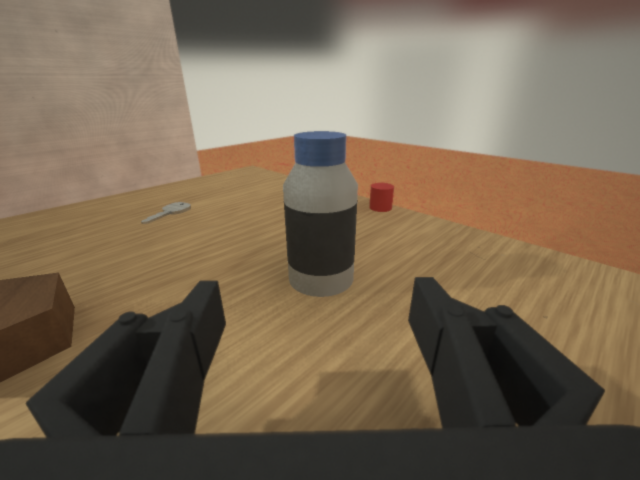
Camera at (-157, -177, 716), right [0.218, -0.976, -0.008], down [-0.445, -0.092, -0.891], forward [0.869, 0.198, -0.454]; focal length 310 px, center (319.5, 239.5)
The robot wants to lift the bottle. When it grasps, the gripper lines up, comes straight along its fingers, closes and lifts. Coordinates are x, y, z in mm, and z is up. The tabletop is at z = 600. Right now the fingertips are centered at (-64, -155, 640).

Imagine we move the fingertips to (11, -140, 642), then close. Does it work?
Yes.
